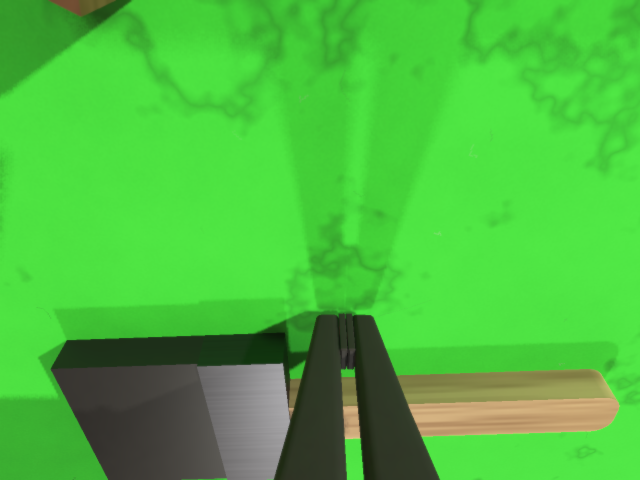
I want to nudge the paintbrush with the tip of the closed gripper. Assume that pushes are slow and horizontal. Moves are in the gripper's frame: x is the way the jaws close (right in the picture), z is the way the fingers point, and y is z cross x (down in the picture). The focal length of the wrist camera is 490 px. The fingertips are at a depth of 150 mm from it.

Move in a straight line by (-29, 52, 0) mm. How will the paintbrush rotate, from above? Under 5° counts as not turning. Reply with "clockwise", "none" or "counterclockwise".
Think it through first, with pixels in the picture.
The push goes from (344, 322) to (259, 426).
In the picture, it goes mostly down.
The center of mass is at (278, 410). Projected to the push's height, it's at (279, 405).
The push's line passes through the center of mass.
Pushing down, through the center of mass, slides it with almost no turn.
Answer: none
